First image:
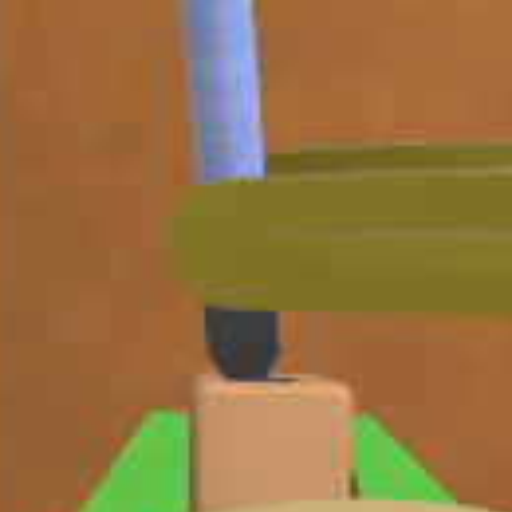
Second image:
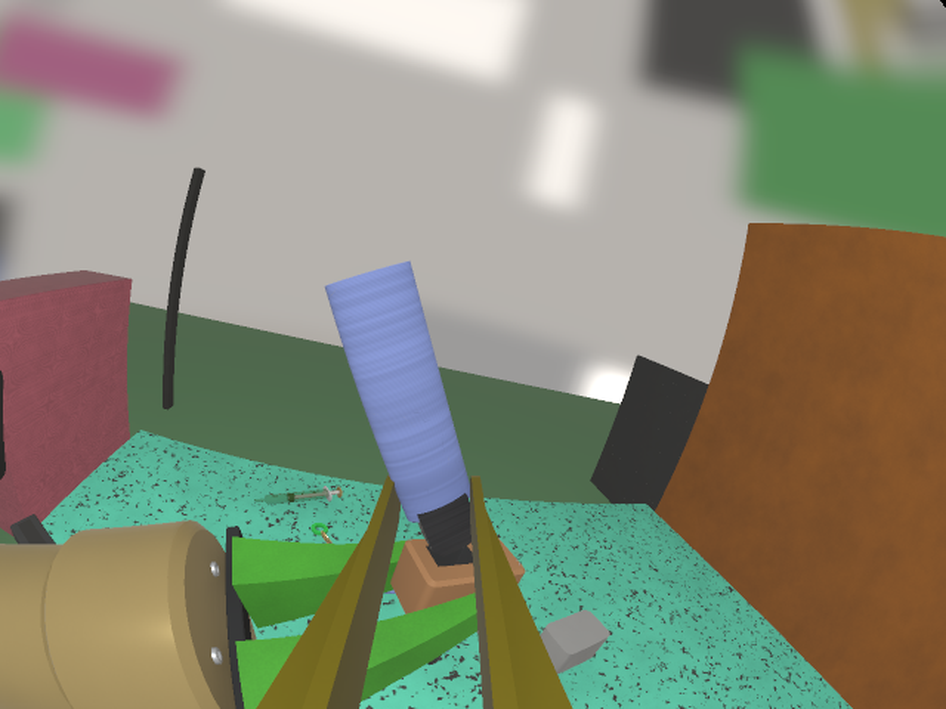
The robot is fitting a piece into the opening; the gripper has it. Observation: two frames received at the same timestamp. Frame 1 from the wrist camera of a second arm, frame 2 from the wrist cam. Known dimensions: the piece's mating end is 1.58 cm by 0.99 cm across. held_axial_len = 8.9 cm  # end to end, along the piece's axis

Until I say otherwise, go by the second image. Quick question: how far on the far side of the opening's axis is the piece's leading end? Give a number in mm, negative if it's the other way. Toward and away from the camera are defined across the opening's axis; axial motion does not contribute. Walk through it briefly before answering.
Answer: The second image: tip at (453, 544), opening at (452, 554)
The first image: tip at (246, 358), opening at (258, 379)
Let g be the gap along the axis, d the offset away from the second image's camera, and s the offset to the right in the second image
s ≈ -1.1 mm
In the second image it looks 3.3 mm out along the axis: 0.8 g + 0.6 d = 3.3
In the first image it looks -1.8 mm across the axis (right is positive): -0.79 d + 0.62 s = -1.8
Solving: g = 3.1 mm, d = 1.4 mm
Answer: 1.4
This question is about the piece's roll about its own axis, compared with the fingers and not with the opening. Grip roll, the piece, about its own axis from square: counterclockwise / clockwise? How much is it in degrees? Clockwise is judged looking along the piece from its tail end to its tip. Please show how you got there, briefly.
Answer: Across its tip, its midline runs from (440, 550) to (466, 538)
Square in the fingers, that would run from (439, 546) to (468, 542)
So it's rolled about 24° counterclockwise
Answer: counterclockwise, 24°
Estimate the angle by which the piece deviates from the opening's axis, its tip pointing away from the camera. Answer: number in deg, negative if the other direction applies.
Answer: 18
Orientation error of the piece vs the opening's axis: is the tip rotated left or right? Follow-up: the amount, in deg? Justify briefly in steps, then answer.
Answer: Tip at (453, 544)
50 mm back along its center line: (410, 415)
If it were straight, that would be at (510, 409)
The difference has a component of 85.9 px left
At about 3.62 px/mm, that's 85.9 / 3.62 = 23.7 mm
Its tail end leans asin(23.7 / 50) = 28° that way, so its tip points right
Answer: right, 28°
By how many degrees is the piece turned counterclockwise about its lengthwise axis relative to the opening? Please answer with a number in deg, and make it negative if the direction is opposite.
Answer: -3
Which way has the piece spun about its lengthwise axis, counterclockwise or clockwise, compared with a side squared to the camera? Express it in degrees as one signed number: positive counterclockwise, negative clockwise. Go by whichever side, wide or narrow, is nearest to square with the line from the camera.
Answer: 10
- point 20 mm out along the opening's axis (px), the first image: (260, 243)
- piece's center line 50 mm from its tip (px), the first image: (218, 28)
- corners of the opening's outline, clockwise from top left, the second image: (425, 546), (465, 543), (479, 562), (438, 566)
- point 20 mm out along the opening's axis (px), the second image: (473, 507)
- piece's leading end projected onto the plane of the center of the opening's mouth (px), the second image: (450, 551)
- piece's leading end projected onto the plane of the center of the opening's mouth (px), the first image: (245, 378)
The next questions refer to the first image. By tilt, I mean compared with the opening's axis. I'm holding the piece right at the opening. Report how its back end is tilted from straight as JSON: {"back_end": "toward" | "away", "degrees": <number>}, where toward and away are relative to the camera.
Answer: {"back_end": "toward", "degrees": 33}
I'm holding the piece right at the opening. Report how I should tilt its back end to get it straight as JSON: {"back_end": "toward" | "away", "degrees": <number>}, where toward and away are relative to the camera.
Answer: {"back_end": "away", "degrees": 33}
